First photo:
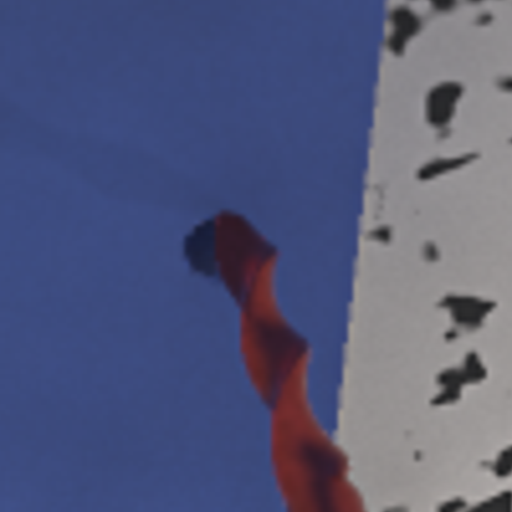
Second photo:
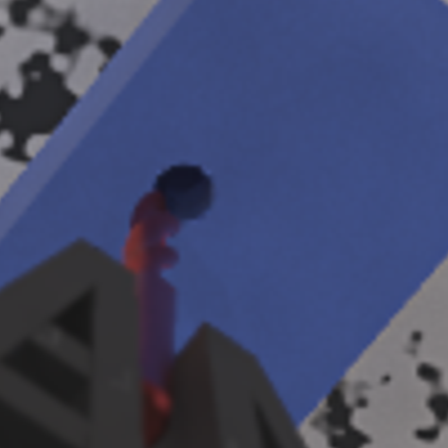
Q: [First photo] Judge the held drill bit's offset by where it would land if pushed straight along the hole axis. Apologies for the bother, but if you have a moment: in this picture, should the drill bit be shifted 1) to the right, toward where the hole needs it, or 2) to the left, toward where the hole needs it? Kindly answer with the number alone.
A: 2
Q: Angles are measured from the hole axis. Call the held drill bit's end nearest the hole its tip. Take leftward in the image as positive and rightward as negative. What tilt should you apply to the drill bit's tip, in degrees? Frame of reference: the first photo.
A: -2°
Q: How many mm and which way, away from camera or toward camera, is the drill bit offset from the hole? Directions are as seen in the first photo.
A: 3 mm toward the camera.
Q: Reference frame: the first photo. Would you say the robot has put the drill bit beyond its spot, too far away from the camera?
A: No
